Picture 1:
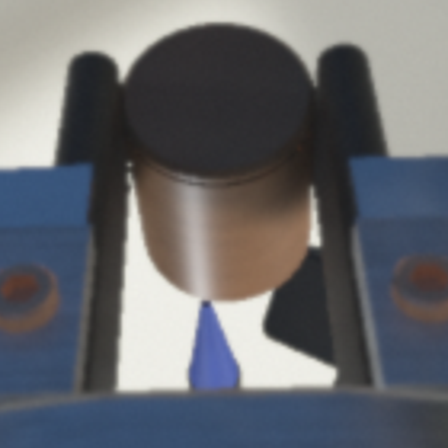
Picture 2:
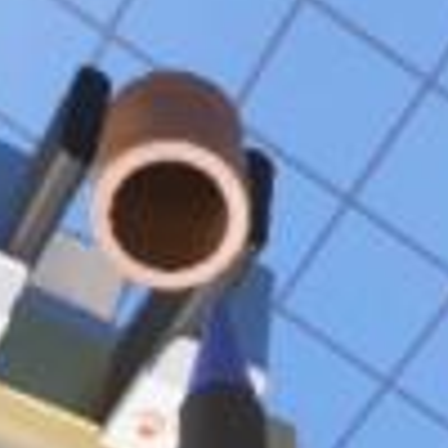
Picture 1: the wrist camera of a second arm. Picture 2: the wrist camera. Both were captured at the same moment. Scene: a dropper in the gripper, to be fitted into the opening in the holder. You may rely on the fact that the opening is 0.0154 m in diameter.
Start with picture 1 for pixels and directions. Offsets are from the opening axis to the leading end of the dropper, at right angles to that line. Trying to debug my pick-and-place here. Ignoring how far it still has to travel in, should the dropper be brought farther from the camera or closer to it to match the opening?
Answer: Closer
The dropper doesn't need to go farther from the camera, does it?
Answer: No, it doesn't.
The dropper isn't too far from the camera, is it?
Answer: Yes, it is.
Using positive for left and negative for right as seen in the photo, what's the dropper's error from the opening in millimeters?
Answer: +3.7 mm
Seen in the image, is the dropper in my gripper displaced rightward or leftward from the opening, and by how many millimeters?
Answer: Leftward, 3.7 mm
